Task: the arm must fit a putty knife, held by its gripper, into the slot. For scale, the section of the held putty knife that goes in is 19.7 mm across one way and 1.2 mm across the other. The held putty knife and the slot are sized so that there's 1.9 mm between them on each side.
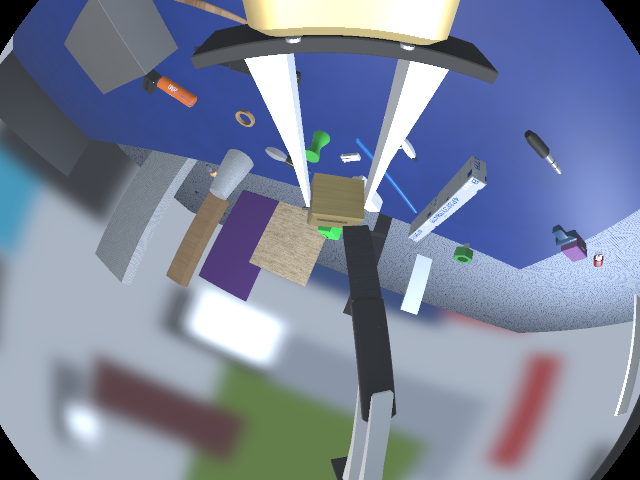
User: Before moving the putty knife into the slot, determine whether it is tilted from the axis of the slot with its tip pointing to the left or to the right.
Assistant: Left
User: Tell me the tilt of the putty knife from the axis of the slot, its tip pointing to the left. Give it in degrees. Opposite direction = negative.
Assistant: 9
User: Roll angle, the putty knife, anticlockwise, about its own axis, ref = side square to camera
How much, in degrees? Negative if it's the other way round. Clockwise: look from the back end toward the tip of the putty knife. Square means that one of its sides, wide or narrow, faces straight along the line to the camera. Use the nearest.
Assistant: -15
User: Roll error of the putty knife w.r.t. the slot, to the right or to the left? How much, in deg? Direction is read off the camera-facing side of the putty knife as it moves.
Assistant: Left, 7°
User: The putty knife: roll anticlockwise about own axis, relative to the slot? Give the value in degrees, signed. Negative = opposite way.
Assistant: 7
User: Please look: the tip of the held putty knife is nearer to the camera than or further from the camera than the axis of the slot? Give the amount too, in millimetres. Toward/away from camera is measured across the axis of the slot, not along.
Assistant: Can't tell exactly from this view: probably between 13.0 mm nearer and 2.0 mm nearer. I'd look again from closer, or from another side.
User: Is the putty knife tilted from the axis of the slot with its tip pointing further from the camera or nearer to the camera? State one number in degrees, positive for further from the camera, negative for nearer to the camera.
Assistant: 12
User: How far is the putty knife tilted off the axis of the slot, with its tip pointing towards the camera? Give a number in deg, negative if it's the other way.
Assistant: -12
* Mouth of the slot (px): (332, 221)
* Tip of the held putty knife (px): (355, 225)
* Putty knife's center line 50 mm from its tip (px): (366, 296)
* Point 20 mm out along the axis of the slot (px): (330, 247)
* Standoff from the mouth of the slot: 5.4 mm
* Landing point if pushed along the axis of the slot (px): (355, 218)
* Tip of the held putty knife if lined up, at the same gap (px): (331, 228)
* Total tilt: 15°
